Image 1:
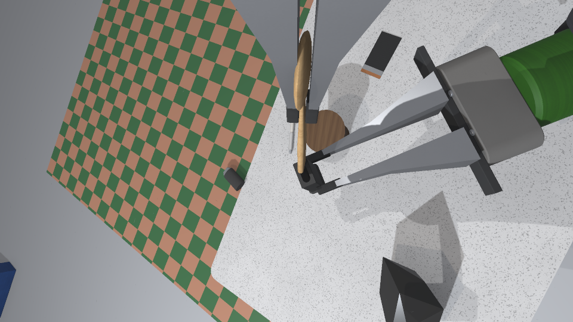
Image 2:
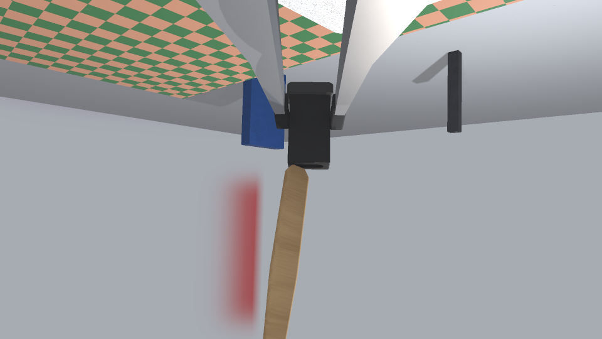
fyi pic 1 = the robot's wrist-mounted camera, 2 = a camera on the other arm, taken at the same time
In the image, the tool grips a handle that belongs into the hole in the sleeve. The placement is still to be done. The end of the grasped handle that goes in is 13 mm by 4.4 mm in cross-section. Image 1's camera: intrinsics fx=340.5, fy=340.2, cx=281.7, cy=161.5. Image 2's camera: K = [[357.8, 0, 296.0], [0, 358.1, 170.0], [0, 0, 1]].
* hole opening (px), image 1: (304, 173)
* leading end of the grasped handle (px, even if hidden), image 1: (301, 166)
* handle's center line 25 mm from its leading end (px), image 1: (301, 155)
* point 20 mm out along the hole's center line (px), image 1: (298, 169)
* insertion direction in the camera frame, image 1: [0.27, 0.16, 0.95]
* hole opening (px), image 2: (308, 166)
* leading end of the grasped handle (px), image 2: (298, 167)
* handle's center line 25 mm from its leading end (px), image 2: (291, 213)
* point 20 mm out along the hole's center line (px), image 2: (307, 206)
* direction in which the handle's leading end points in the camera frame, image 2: [0.12, -0.85, 0.51]
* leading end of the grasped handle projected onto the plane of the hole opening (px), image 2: (298, 166)
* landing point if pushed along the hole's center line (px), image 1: (301, 167)
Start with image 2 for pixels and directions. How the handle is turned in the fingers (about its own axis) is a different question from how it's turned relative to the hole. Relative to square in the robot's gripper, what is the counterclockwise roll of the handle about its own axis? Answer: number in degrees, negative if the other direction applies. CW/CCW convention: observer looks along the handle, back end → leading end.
-8
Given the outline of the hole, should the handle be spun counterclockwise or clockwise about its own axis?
counterclockwise
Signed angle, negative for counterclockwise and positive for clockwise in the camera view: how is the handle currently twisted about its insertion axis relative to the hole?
31°
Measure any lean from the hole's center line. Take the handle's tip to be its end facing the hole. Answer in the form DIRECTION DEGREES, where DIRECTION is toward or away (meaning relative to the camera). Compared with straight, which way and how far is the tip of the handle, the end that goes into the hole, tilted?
away 16
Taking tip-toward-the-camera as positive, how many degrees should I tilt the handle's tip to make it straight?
16 degrees
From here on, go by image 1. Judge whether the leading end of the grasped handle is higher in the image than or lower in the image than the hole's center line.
higher
